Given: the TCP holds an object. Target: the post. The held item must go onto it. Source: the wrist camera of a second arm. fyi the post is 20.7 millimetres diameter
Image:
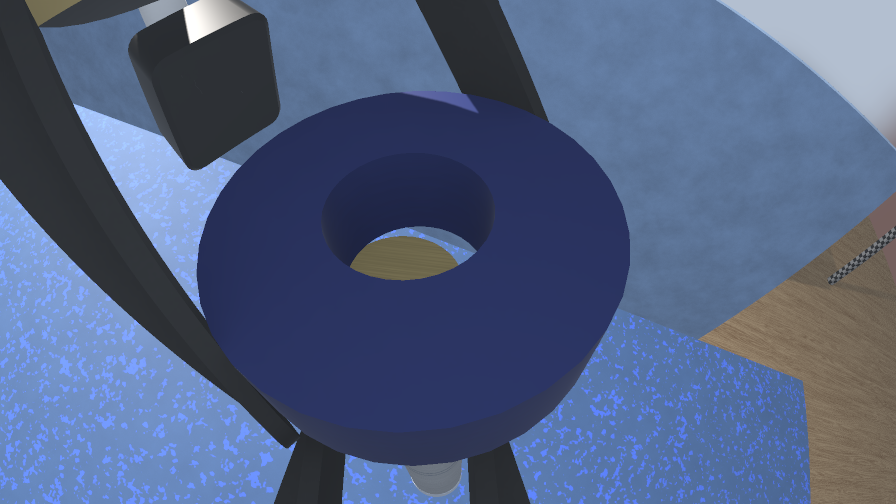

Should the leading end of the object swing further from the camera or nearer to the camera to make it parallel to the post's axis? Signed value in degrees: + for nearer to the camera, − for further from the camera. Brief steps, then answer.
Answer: Leading end at (415, 280)
10 mm back along its center line: (410, 238)
If it were straight, that would be at (410, 238)
The difference has a component of 0.0 px further from the camera
At about 5.58 px/mm, that's 0.0 / 5.58 = 0.0 mm
Its back end leans asin(0.0 / 10) = 0° that way
Answer: 0
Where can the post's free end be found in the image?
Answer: (398, 286)
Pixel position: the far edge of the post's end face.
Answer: (391, 237)
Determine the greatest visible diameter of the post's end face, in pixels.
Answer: 132
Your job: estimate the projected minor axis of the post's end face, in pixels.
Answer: 109
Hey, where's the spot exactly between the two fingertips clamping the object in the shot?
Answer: (435, 305)
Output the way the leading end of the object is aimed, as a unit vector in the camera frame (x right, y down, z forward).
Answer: [0.00, 0.61, 0.79]
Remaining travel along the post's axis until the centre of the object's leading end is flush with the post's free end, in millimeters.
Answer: 1.0 mm
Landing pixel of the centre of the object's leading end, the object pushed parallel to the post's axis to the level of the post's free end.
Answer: (416, 284)
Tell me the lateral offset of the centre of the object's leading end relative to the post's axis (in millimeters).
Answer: 2.9
